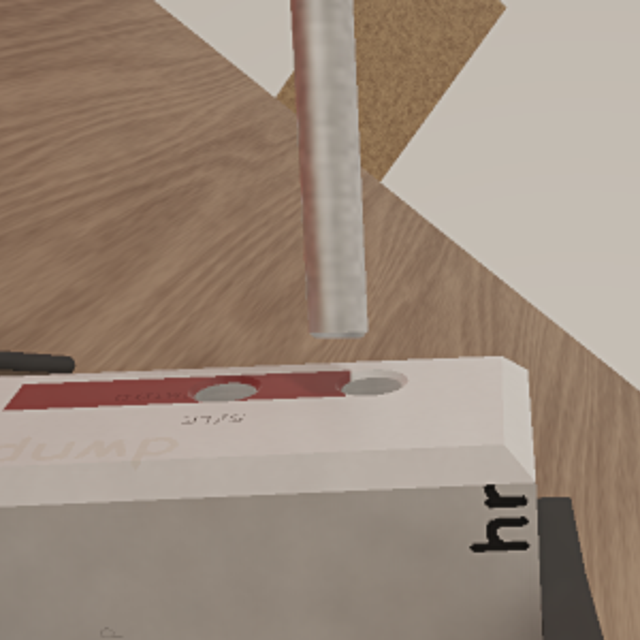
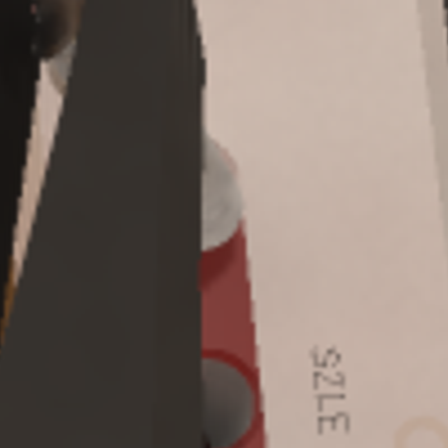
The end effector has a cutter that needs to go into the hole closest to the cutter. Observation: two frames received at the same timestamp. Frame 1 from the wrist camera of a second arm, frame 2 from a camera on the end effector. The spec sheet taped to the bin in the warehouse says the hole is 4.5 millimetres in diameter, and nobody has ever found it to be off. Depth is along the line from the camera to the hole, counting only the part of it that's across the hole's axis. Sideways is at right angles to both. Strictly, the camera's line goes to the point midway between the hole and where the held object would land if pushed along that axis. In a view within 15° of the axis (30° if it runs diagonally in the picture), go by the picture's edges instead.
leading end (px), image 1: [338, 337]
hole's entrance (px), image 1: [371, 382]
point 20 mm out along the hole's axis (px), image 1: [341, 97]
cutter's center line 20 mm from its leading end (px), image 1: [323, 43]
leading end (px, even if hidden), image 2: [199, 209]
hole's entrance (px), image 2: [187, 185]
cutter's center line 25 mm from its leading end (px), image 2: [97, 51]
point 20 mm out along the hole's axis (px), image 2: [258, 64]
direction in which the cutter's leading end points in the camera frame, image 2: [-0.03, 0.26, 0.97]
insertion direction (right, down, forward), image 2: [-0.33, 0.26, 0.91]
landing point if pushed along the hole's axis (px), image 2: [188, 227]
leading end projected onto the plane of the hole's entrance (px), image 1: [343, 382]

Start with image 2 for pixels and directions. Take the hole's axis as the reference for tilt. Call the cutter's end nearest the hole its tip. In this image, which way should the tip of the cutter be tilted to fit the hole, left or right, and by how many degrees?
Left, 15 degrees

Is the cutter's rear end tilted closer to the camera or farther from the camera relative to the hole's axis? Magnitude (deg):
closer, 9°

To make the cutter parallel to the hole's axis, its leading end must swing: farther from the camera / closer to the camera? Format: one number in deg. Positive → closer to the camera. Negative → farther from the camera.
+9

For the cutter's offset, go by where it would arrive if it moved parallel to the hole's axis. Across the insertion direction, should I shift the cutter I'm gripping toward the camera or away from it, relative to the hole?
I should shift it away from the camera.

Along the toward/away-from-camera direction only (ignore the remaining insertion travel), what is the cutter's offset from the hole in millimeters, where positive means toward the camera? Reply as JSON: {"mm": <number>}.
{"mm": 1.8}
